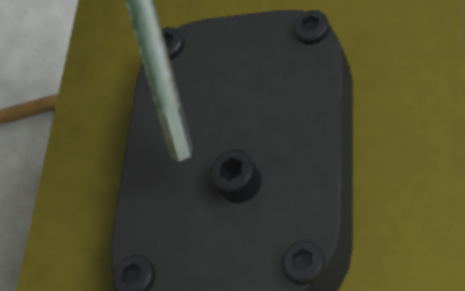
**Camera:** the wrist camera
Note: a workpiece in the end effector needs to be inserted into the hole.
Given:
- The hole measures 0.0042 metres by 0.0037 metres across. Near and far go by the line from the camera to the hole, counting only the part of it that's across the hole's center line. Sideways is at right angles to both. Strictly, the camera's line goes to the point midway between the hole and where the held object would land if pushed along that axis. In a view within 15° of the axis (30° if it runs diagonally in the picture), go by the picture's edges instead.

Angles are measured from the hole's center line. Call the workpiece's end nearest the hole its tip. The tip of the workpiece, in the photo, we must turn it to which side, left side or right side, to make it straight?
right
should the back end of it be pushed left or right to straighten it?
left
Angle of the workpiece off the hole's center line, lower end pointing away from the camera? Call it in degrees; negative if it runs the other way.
-14
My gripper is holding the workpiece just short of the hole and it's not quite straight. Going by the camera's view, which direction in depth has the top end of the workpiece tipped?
Away from the camera
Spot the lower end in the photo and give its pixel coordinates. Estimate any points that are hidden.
(182, 153)
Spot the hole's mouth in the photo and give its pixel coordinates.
(231, 168)
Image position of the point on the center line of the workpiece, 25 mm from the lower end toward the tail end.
(146, 26)
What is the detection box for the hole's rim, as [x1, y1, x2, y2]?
[219, 157, 242, 180]
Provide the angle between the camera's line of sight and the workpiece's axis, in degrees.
49°
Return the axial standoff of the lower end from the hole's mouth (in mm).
7.4 mm
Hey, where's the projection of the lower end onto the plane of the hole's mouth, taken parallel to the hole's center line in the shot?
(197, 173)
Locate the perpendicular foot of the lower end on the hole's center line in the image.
(217, 148)
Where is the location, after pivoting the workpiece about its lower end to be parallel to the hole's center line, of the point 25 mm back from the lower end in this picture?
(121, 74)
